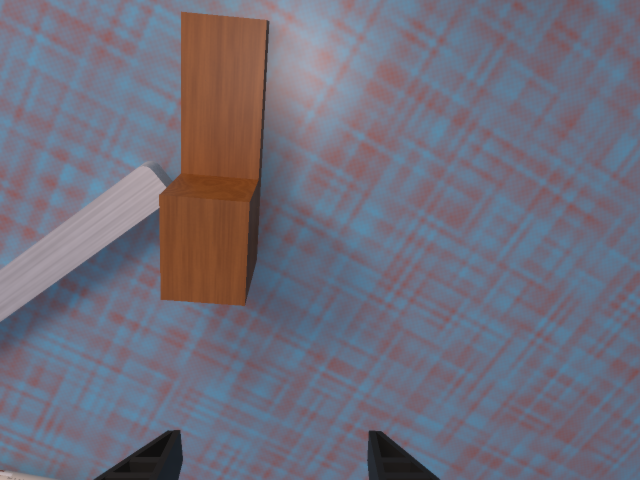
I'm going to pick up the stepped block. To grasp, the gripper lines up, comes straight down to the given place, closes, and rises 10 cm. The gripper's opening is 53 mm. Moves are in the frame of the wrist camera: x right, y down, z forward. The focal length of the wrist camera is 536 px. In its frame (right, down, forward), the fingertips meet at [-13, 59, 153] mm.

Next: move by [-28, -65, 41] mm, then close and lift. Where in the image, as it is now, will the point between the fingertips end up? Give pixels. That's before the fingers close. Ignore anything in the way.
[206, 221]

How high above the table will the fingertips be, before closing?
59 mm

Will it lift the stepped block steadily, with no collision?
No
